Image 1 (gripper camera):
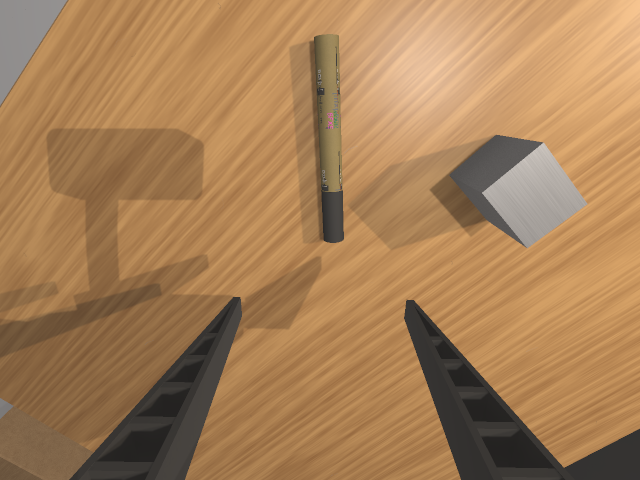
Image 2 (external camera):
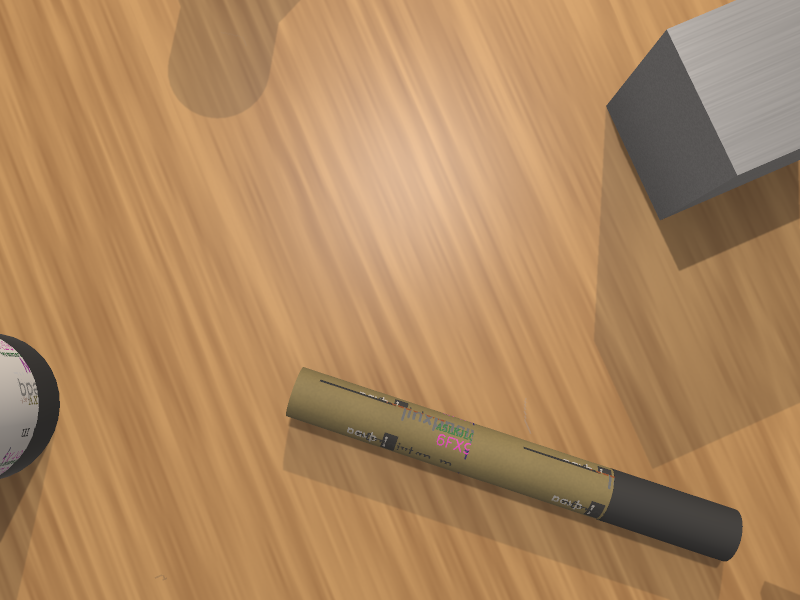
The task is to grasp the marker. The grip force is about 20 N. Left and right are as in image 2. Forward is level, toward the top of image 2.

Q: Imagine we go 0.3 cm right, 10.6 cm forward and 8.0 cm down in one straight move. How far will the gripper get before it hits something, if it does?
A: About 11.0 cm
